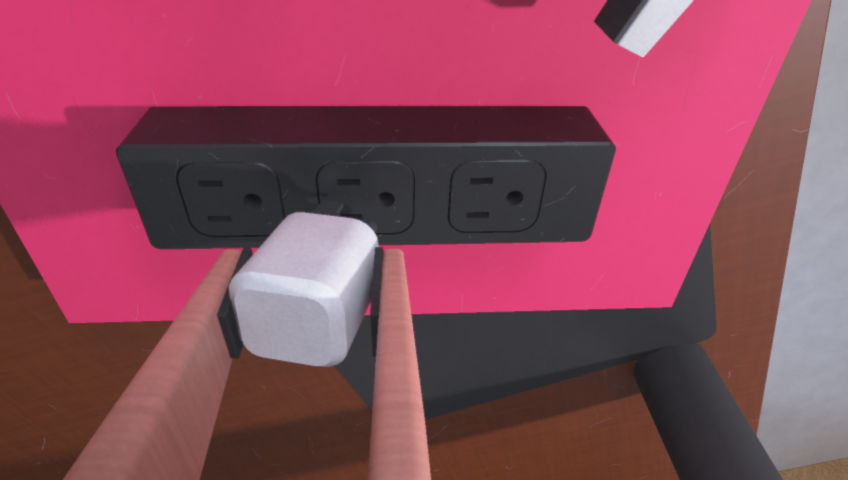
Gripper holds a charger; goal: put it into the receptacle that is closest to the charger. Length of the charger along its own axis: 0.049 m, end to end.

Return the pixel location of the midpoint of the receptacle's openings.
[366, 199]
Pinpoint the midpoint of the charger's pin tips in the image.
[351, 223]
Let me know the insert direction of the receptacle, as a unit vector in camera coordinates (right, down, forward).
[-0.06, -0.62, 0.78]
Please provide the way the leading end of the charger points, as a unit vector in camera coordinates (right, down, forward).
[0.19, -0.51, 0.84]
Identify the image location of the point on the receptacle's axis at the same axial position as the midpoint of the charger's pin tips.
[366, 212]
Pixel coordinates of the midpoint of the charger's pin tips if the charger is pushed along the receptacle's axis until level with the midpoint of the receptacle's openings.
[352, 211]
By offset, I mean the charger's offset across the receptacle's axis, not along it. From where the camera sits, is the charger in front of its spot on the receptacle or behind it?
behind
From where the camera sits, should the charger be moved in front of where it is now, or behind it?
in front
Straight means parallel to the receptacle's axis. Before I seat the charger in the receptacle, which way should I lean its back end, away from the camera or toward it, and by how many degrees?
Away from the camera, by 6 degrees.
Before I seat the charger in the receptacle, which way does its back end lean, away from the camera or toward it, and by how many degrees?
Toward the camera, by 6 degrees.
